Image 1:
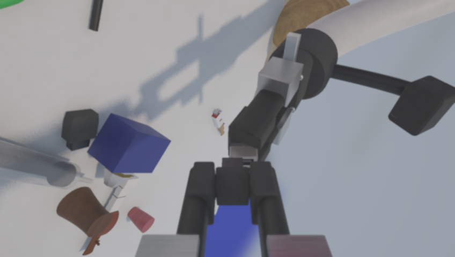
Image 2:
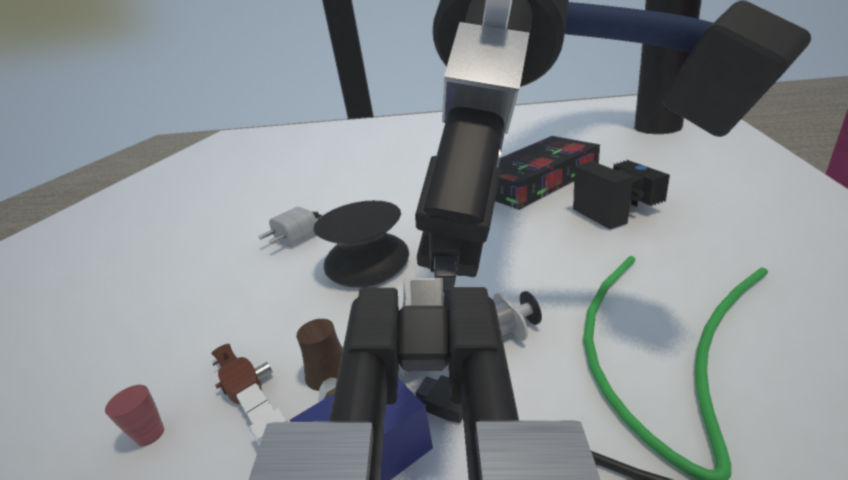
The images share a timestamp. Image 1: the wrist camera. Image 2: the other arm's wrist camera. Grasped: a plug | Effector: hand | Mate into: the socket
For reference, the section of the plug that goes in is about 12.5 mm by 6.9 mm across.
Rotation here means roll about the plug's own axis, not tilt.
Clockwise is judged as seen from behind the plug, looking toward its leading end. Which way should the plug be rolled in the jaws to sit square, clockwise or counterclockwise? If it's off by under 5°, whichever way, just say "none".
none
